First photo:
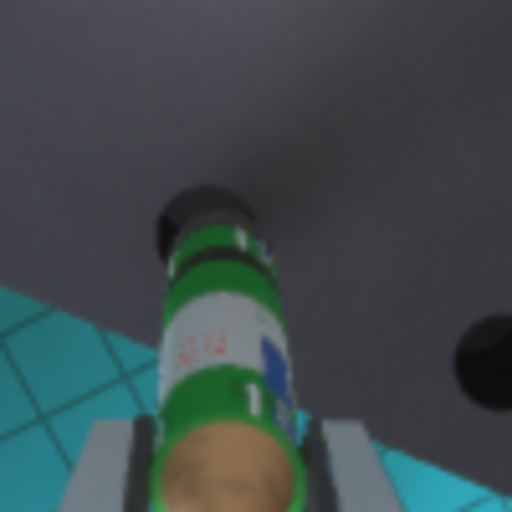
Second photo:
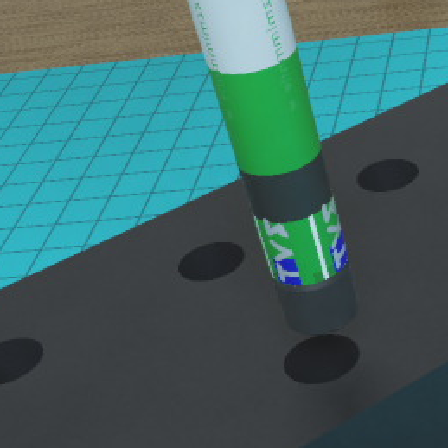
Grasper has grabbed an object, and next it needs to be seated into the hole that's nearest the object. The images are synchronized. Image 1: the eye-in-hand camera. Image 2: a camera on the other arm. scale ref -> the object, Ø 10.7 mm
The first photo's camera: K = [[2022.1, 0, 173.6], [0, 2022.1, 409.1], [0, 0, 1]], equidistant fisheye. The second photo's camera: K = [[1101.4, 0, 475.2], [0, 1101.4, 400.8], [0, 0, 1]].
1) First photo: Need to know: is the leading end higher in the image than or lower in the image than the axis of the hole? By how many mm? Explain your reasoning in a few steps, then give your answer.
Leading end at (221, 258), hole at (206, 235)
Gap along the axis ≈ 6.9 mm
Pushed straight in, it lands at (221, 245)
Its miss has a component of 9.5 px down in the image
Scale that way ≈ 9.14 px/mm
Offset = 9.5 / 9.14 = 1.0 mm
Answer: lower, 1.0 mm
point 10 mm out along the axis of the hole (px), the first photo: (206, 255)
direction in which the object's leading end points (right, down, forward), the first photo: [0.02, -0.28, 0.96]
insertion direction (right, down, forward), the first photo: [0.02, -0.28, 0.96]
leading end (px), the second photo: (323, 315)
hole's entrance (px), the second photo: (321, 358)
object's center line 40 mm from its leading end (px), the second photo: (249, 45)
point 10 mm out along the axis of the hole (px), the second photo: (305, 303)
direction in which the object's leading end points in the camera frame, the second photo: [0.12, 0.74, 0.67]
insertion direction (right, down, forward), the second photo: [0.12, 0.74, 0.67]
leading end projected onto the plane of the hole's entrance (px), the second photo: (333, 353)
